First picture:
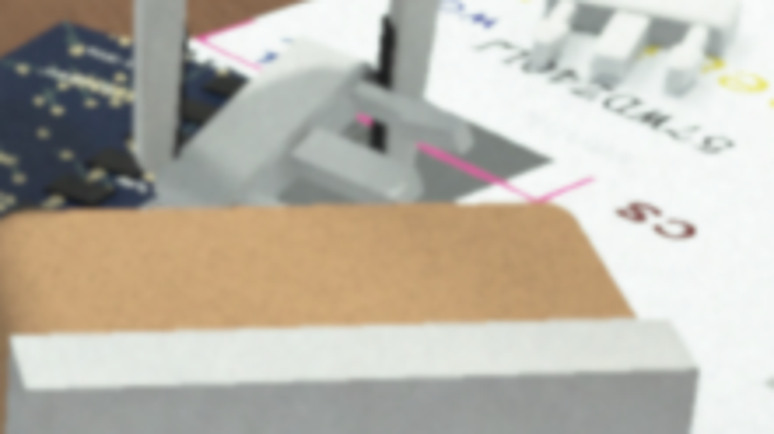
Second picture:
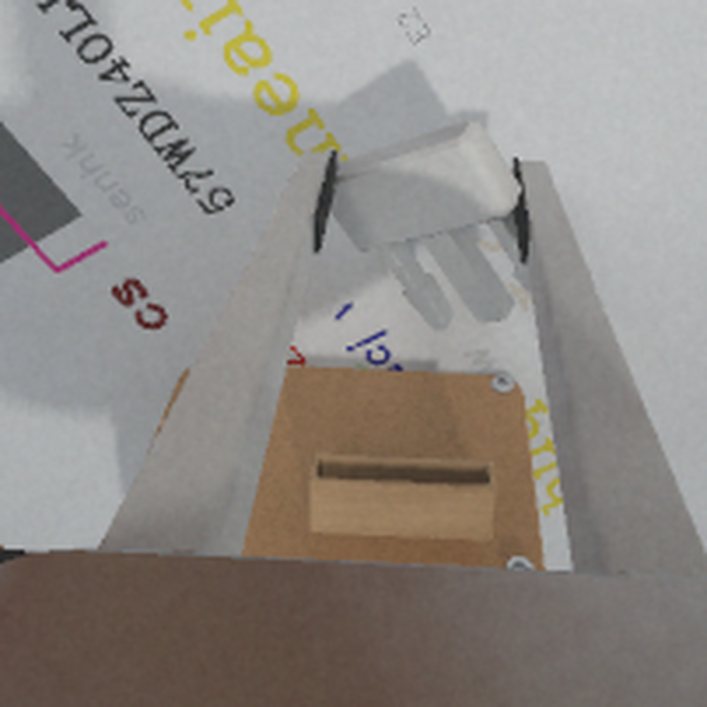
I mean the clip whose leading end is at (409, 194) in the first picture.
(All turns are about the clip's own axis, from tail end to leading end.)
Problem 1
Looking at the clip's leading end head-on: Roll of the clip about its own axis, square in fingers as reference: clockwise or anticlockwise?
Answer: Anticlockwise
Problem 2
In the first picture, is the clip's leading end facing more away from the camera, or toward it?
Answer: Toward
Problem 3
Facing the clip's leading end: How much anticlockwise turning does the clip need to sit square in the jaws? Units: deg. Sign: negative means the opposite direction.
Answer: -29
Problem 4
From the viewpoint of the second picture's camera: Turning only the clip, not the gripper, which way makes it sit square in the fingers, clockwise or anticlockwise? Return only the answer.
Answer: Anticlockwise
